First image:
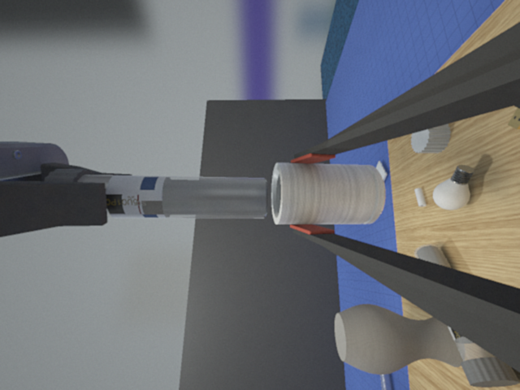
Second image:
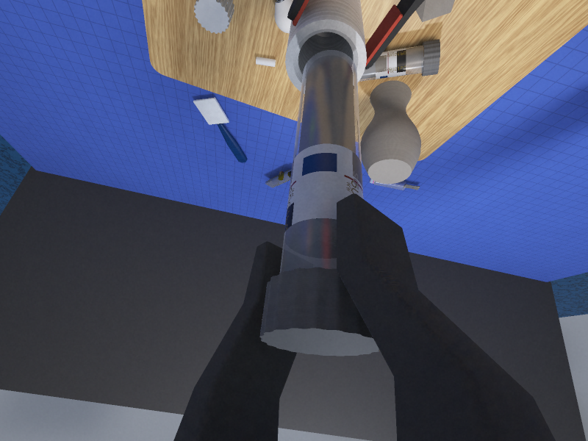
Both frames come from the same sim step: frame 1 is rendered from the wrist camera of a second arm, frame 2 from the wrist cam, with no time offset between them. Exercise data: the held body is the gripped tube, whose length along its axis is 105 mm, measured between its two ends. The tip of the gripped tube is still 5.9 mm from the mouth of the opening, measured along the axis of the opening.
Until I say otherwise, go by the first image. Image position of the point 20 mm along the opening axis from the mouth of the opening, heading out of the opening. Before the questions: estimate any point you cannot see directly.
(240, 193)

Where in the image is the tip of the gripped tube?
(265, 198)

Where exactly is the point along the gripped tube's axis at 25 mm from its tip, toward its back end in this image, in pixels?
(219, 197)

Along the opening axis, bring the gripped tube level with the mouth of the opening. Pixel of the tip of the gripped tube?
(276, 198)

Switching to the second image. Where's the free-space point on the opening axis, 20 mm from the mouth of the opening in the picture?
(324, 92)

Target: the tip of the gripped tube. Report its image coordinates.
(329, 75)

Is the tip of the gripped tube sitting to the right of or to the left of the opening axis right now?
Right

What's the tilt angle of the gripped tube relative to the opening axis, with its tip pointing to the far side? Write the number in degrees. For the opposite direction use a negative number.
-1

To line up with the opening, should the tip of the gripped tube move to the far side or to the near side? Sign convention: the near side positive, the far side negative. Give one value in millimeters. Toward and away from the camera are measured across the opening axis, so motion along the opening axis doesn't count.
1.8

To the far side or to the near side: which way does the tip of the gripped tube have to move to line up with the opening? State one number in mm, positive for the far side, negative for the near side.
-1.8

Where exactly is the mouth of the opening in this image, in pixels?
(325, 63)

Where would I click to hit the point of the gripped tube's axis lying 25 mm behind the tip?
(328, 114)

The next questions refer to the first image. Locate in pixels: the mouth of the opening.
(276, 193)

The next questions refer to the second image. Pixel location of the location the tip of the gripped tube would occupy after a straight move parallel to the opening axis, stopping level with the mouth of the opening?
(329, 67)
